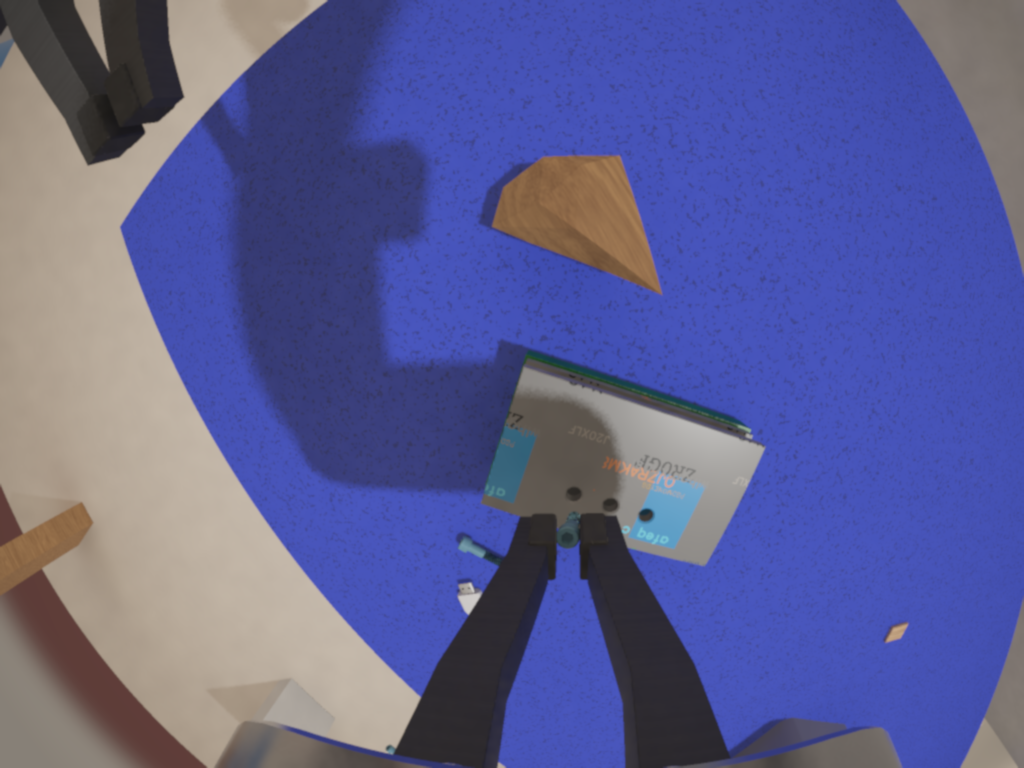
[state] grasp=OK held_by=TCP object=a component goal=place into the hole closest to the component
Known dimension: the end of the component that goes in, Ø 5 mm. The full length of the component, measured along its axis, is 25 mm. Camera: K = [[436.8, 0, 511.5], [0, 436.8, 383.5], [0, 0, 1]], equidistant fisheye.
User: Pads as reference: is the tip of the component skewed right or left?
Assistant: right
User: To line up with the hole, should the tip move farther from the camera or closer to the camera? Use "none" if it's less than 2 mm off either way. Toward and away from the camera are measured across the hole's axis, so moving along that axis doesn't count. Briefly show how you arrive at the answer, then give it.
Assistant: Tip at (574, 517), hole at (573, 495)
Gap along the axis ≈ 10.1 mm
Pushed straight in, it lands at (574, 504)
Its miss has a component of 9.7 px farther from the camera
Scale that way ≈ 2.22 px/mm
Offset = 9.7 / 2.22 = 4.4 mm
Final answer: closer
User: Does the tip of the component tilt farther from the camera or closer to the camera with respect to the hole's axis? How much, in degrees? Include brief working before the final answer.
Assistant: Tip at (574, 517)
20 mm back along its center line: (569, 533)
If it were straight, that would be at (574, 546)
The difference has a component of 11.9 px closer to the camera
At about 2.48 px/mm, that's 11.9 / 2.48 = 4.8 mm
Its tail end leans asin(4.8 / 20) = 14° that way, so its tip points farther from the camera
Final answer: farther, 14°
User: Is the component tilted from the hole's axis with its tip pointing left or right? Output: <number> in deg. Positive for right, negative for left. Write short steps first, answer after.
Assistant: Tip at (574, 517)
20 mm back along its center line: (569, 533)
If it were straight, that would be at (574, 546)
The difference has a component of 5.5 px left
At about 2.99 px/mm, that's 5.5 / 2.99 = 1.8 mm
Its tail end leans asin(1.8 / 20) = 5° that way, so its tip points right
Final answer: 5
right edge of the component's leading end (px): (580, 517)
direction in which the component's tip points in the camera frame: [0.22, 0.03, 0.97]
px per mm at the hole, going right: 2.5
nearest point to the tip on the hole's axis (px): (574, 507)
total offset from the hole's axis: 4.4 mm
